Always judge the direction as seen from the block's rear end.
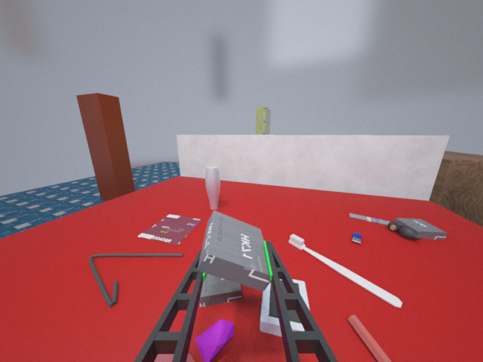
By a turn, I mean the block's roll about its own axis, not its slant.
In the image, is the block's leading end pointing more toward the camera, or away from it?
away

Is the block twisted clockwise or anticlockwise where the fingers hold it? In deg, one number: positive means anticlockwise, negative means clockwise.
-27
